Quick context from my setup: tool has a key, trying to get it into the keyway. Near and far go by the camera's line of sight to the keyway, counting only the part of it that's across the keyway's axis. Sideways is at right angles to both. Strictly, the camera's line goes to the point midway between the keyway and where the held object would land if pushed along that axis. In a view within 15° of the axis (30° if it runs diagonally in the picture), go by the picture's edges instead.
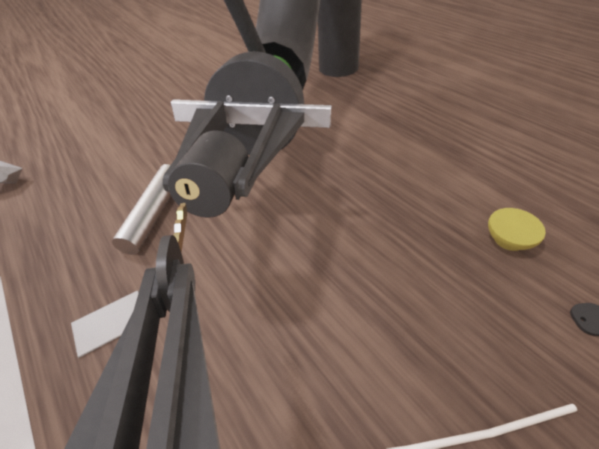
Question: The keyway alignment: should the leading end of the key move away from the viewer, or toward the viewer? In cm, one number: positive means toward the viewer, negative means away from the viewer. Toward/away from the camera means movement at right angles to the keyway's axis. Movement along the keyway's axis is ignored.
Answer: -1.3
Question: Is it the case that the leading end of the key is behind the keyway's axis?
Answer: No
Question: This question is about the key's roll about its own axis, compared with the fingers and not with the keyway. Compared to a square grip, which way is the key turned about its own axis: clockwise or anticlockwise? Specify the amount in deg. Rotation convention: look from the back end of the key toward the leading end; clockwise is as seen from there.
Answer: 0 degrees
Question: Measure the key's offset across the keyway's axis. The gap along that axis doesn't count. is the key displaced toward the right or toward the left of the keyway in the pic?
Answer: toward the right
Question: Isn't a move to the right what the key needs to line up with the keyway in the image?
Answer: No
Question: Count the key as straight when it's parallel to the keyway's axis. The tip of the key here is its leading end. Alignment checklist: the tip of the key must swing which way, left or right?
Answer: right
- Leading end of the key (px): [183, 205]
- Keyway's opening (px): [187, 189]
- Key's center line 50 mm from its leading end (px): [170, 285]
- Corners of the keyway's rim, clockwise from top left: [183, 183], [188, 183], [190, 195], [186, 194]
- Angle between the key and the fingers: 0 degrees
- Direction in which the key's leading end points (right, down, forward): [-0.15, -0.62, 0.77]
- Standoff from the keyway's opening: 2.7 cm
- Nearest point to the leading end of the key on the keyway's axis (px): [167, 218]
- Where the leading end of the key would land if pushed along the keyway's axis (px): [202, 176]
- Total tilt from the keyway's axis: 16 degrees
